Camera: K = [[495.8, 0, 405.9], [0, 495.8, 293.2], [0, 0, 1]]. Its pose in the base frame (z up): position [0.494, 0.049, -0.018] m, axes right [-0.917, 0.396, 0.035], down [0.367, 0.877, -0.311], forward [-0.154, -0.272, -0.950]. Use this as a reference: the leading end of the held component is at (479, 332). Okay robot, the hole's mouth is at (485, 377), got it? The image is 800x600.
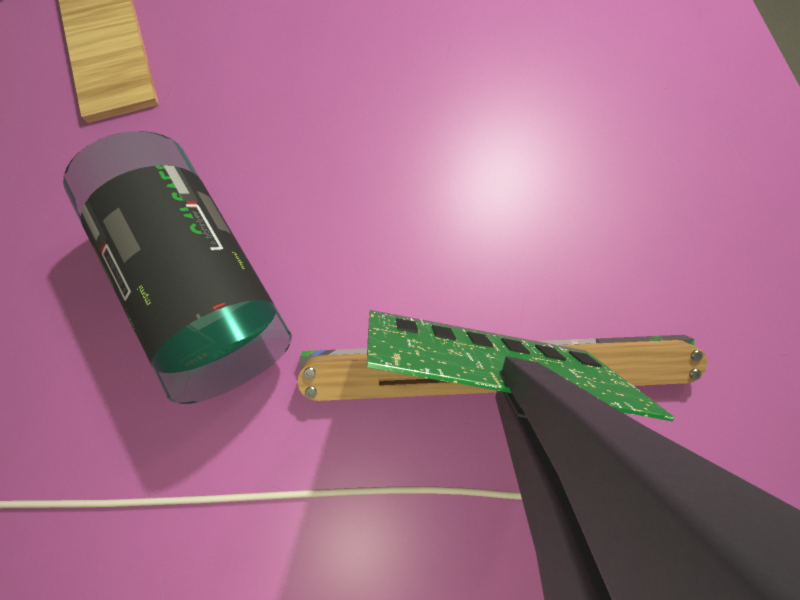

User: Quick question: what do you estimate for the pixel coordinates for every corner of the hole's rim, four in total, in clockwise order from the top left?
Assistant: (381, 379), (588, 369), (588, 376), (381, 385)

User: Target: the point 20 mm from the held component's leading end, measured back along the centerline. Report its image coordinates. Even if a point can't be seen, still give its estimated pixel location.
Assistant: (490, 347)

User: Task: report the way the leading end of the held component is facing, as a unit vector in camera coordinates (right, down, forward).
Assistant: [-0.06, -0.20, 0.98]

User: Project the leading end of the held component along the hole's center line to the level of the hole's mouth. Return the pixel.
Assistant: (475, 326)

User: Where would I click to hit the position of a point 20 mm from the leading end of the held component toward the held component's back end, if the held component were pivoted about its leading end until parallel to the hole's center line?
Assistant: (490, 345)

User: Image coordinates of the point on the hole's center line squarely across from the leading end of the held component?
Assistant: (490, 385)

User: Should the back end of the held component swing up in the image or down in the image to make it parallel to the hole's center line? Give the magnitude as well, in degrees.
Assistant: 1 degree up

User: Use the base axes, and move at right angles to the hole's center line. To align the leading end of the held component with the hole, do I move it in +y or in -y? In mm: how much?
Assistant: 20.6 mm +y

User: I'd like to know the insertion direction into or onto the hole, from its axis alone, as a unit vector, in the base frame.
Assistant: [-0.17, -0.44, -0.88]

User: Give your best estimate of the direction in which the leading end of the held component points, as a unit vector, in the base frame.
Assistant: [-0.17, -0.47, -0.87]

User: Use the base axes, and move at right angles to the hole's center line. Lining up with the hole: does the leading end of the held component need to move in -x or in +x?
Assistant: +x

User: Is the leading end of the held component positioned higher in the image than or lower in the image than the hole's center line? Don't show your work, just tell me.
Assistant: higher

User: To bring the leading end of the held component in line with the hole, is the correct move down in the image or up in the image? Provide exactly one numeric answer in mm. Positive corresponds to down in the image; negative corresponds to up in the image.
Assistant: +22.9

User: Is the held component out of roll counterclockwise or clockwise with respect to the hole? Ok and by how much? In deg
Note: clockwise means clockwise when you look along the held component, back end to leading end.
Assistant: 13 degrees clockwise
